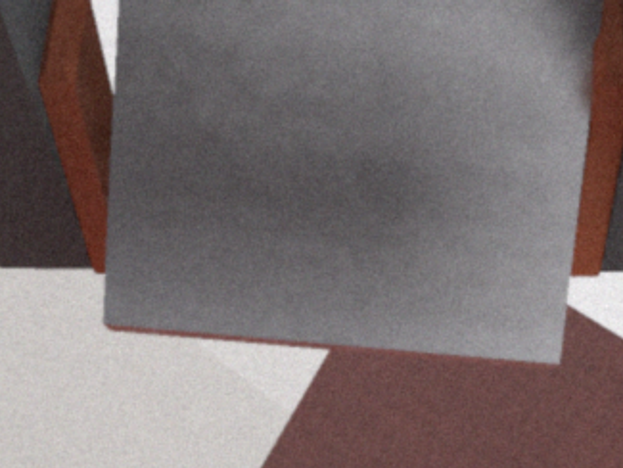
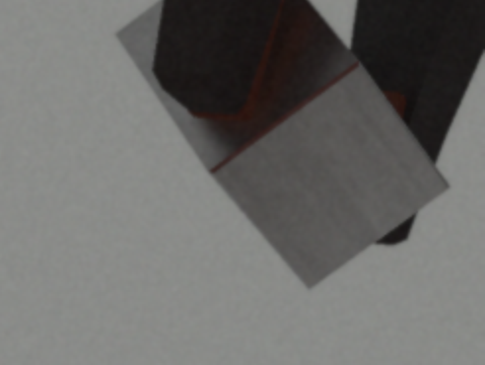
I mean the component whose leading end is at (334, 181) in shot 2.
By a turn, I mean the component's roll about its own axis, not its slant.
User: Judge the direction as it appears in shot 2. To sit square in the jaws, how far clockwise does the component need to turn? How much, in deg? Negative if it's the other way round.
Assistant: -7
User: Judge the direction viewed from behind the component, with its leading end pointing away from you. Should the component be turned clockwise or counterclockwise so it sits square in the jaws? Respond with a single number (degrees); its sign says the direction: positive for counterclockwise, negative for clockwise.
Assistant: -7
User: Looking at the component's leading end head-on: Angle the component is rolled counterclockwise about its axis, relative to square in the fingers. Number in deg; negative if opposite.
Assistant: -7
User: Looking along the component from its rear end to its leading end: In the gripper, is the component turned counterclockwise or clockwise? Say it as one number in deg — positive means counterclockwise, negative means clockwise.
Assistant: +7
